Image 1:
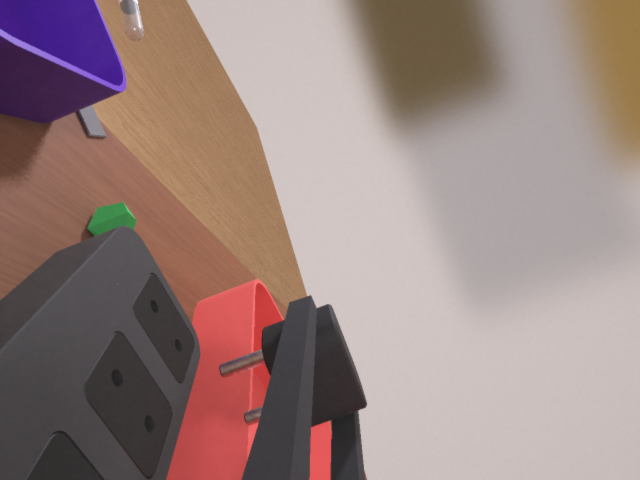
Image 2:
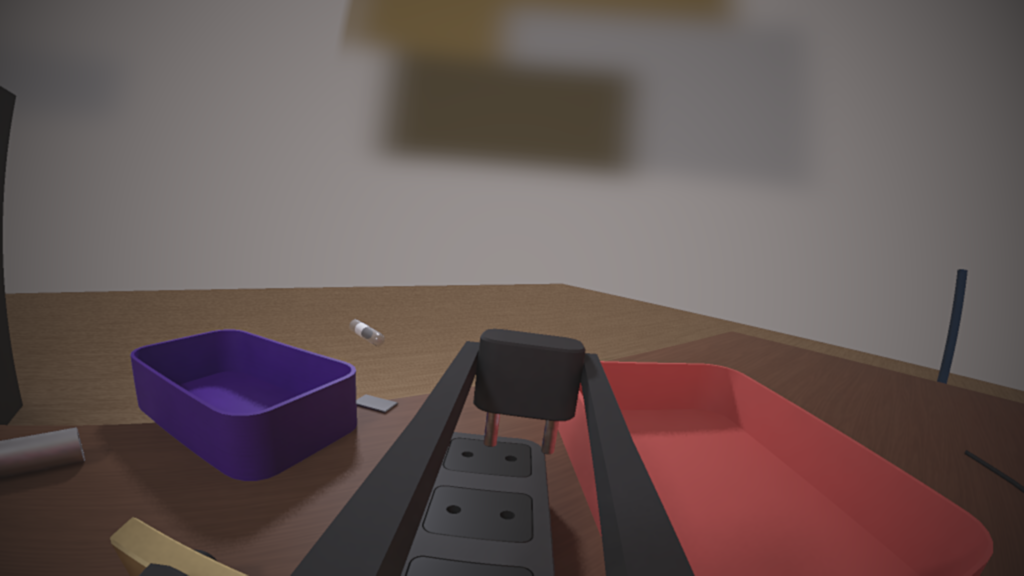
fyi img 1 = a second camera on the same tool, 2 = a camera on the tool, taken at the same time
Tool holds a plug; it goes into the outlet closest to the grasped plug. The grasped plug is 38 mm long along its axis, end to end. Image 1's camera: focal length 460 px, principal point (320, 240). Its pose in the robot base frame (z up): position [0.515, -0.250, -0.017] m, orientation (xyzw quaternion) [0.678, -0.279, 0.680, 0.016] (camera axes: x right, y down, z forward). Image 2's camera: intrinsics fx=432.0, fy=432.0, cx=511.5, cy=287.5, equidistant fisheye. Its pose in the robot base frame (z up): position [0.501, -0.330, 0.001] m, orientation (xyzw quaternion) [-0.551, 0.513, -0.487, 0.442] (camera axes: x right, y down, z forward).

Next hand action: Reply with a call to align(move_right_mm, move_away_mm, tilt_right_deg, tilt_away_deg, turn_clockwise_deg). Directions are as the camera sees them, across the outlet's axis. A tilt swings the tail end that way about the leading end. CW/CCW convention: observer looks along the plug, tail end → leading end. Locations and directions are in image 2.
align(-10.9, -0.7, -2, -3, -3)
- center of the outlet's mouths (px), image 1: (133, 401)
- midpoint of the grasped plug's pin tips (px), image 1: (234, 395)
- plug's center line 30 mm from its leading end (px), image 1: (325, 362)
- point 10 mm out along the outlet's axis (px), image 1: (164, 390)
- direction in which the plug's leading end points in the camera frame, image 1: [-0.94, 0.35, 0.02]
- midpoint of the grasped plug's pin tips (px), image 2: (518, 448)
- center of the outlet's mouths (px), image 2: (480, 512)
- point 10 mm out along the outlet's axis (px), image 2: (481, 490)
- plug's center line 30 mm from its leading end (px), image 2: (530, 362)
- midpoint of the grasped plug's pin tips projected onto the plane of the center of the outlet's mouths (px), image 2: (511, 514)
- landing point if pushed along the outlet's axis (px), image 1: (152, 425)
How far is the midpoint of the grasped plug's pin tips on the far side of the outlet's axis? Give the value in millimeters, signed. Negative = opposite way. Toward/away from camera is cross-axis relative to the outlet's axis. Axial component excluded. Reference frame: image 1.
7
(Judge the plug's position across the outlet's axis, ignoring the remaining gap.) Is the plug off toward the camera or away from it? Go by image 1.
away
